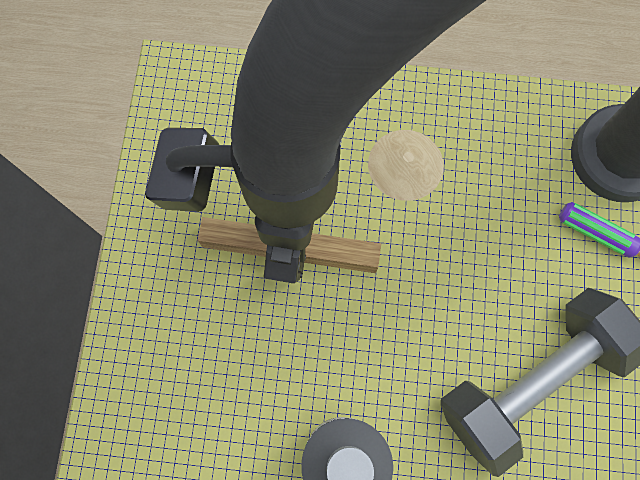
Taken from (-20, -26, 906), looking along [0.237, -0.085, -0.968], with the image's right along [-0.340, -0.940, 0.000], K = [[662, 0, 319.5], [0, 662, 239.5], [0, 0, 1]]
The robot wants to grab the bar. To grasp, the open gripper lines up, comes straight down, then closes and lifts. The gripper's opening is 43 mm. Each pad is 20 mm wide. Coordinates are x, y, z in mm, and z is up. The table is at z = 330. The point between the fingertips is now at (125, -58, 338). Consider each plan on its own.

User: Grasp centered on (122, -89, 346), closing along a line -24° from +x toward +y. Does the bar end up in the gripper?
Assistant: No

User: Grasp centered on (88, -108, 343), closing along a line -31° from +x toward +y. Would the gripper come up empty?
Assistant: No.
